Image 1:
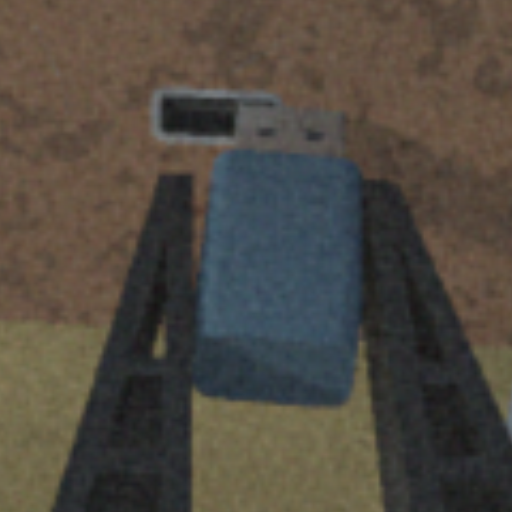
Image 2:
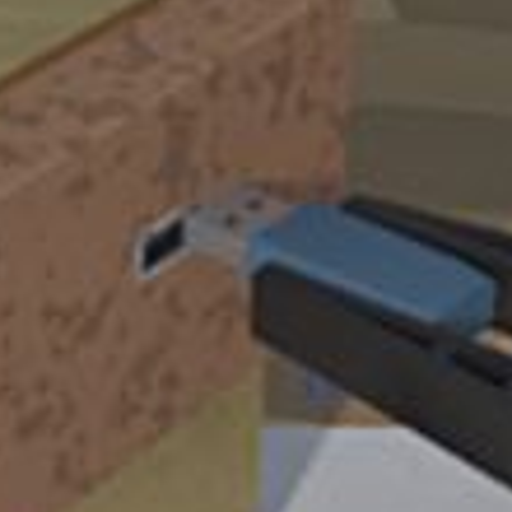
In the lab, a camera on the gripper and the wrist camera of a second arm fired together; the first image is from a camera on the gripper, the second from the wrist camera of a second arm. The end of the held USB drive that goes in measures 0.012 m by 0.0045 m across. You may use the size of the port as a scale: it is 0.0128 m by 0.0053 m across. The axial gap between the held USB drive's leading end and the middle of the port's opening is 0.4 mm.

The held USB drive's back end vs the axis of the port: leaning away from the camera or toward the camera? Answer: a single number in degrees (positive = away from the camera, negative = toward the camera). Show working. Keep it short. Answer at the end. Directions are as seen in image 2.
If it were straight, the held USB drive would be seen about 59° from end-on
It's seen about 56° from end-on
Its back end leans 59 - 56 = 3° toward the camera, so its leading end points away from the camera
Answer: -3
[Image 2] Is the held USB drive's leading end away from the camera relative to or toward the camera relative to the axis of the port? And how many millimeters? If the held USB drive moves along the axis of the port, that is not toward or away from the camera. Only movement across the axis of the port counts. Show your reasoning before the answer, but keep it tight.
Image 2: leading end at (211, 213), port at (170, 238)
Image 1: leading end at (290, 123), port at (216, 117)
Let g be the gap along the axis, d the offset away from image 2's camera, and s the offset downward in image 2
s ≈ -5.2 mm
In image 2 it looks 3.8 mm out along the axis: 0.85 g + 0.53 d + 0.01 s = 3.8
In image 1 it looks 8.4 mm across the axis (right is positive): 0.79 d - 0.61 s = 8.4
Solving: g = 0.4 mm, d = 6.6 mm
Answer: Away, 6.6 mm
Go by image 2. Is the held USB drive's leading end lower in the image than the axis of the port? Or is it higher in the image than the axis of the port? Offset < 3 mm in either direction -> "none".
Higher
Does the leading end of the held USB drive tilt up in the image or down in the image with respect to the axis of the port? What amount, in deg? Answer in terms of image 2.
Up, 1°
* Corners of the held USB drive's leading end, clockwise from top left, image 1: (239, 101), (345, 110), (341, 143), (237, 135)
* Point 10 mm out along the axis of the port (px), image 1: (213, 168)
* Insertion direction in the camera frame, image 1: [0.02, -0.59, 0.81]
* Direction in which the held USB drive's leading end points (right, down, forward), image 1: [0.07, -0.57, 0.82]
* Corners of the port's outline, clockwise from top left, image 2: (140, 241), (200, 201), (199, 235), (141, 276)
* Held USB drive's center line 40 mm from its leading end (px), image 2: (449, 319)
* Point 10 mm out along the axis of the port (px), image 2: (230, 264)
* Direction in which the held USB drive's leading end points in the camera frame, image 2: [-0.77, -0.44, 0.47]
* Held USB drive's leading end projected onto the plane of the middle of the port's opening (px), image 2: (209, 212)
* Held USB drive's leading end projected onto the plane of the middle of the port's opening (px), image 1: (290, 120)
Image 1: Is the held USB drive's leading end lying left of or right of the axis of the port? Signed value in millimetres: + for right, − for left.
8.4
